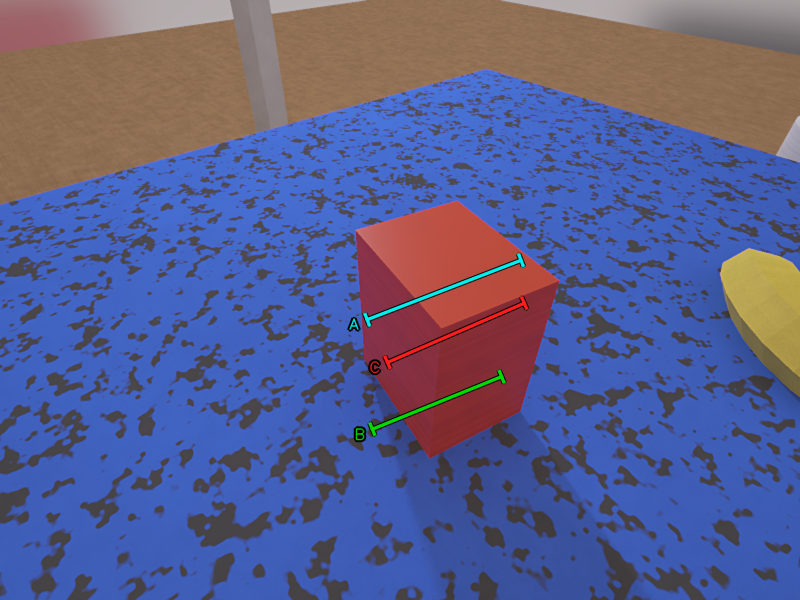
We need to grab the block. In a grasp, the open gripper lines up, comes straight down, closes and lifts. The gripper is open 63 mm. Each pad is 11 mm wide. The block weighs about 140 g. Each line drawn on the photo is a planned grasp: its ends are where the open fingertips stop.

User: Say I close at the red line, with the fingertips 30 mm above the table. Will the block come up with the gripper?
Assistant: Yes.

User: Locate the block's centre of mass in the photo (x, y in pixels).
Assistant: (443, 327)
